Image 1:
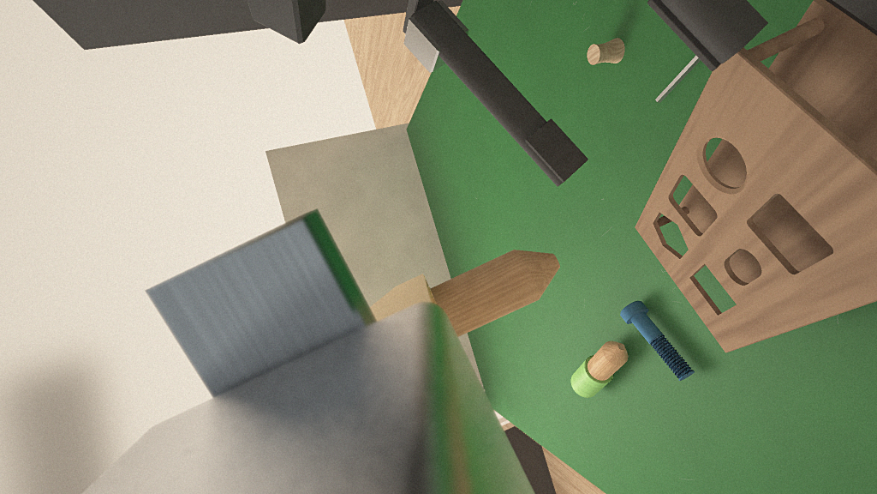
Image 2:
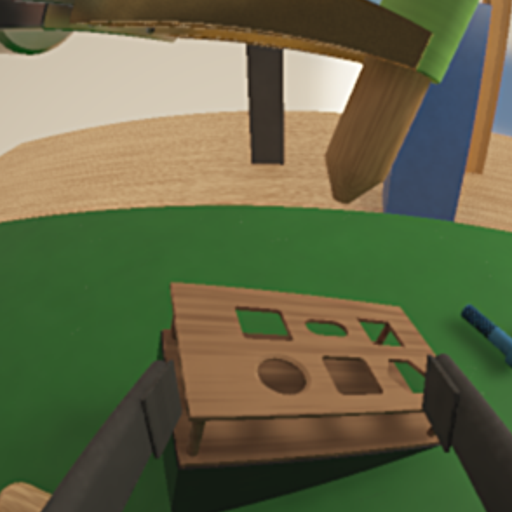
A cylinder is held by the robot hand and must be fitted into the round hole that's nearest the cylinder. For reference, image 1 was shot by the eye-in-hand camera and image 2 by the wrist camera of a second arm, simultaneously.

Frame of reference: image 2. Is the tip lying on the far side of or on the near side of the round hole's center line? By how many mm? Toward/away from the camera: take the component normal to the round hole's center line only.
far side, 5.6 mm

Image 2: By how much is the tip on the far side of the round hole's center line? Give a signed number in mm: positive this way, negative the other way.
5.6

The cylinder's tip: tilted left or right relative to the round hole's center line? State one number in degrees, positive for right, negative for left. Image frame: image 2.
0

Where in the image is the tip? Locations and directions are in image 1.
[556, 260]

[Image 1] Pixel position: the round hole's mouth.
[720, 164]

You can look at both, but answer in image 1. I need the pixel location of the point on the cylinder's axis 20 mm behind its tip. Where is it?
[507, 283]

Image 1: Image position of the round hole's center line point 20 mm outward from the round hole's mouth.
[671, 187]

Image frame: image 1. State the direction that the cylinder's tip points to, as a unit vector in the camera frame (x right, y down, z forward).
[0.90, -0.43, -0.04]

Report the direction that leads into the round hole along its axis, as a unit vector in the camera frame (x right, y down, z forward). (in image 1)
[0.90, -0.43, -0.04]

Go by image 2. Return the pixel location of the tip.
[340, 200]

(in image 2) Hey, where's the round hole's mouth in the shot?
[283, 373]

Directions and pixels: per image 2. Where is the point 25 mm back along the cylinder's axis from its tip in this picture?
[370, 131]

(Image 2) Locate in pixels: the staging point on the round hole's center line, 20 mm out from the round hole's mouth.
[298, 335]

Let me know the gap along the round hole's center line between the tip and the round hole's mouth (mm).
72.0 mm

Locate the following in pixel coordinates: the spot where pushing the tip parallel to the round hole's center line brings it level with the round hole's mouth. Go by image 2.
[275, 361]

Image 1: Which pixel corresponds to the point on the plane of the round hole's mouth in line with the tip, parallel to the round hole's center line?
[735, 177]

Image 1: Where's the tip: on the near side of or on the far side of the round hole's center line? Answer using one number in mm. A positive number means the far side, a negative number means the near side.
-3.6
